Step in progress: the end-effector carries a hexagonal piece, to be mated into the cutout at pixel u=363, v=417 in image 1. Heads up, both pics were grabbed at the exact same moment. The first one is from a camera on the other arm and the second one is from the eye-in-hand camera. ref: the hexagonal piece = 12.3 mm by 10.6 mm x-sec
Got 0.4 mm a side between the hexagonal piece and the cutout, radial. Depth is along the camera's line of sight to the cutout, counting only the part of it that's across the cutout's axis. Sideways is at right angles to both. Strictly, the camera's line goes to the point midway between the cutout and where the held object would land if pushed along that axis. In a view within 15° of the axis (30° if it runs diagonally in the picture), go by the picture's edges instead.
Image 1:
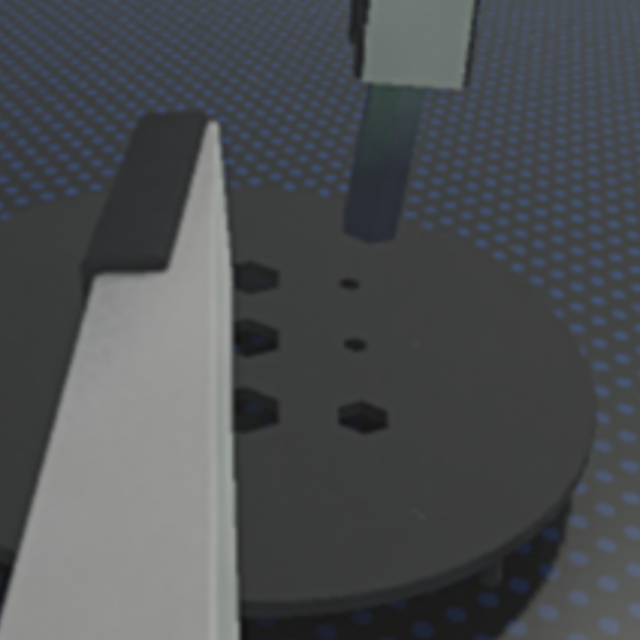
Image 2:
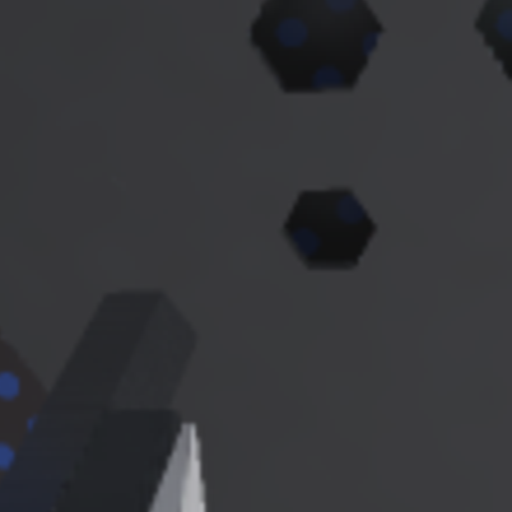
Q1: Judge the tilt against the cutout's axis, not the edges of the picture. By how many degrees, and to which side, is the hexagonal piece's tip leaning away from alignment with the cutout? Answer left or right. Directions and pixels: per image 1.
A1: 4.9 degrees, left
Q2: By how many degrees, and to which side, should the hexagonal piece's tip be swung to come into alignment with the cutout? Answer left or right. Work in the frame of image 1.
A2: 4.9 degrees, right
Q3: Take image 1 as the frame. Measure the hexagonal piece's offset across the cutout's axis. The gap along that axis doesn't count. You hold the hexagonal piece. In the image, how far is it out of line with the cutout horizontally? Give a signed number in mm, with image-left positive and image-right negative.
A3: +3.5 mm
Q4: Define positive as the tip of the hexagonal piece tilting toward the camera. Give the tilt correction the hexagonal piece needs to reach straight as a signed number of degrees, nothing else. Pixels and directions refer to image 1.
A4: 1.9
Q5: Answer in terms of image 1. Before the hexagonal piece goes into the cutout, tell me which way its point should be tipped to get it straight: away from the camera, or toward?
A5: Toward
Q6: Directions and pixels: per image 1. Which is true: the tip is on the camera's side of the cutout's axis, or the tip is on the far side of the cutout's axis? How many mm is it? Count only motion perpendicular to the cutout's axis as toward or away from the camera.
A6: camera's side, 16.0 mm
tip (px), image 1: [367, 230]
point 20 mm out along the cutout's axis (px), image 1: [371, 340]
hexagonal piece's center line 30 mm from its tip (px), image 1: [395, 96]
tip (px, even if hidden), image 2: [142, 335]
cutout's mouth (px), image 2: [328, 230]
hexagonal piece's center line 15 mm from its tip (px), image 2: [111, 400]
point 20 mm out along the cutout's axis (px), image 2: [317, 275]
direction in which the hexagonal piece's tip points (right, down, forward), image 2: [0.08, -0.39, 0.92]
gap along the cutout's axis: 54.5 mm
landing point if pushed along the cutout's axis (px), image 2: [212, 198]
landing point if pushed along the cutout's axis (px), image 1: [342, 458]
